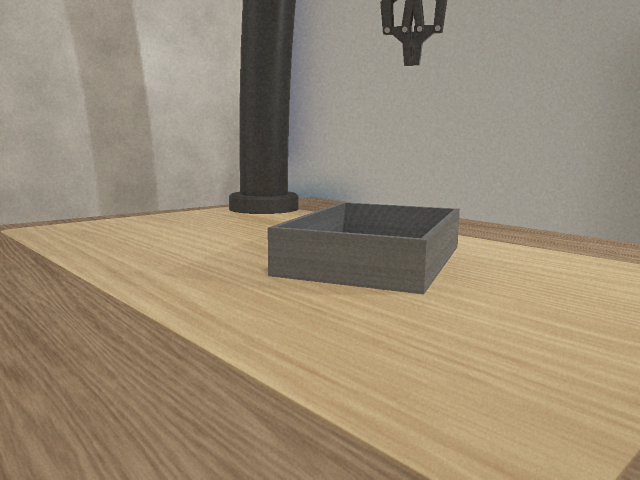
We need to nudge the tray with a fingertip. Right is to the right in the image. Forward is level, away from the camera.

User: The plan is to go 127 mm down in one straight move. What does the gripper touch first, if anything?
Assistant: Nothing
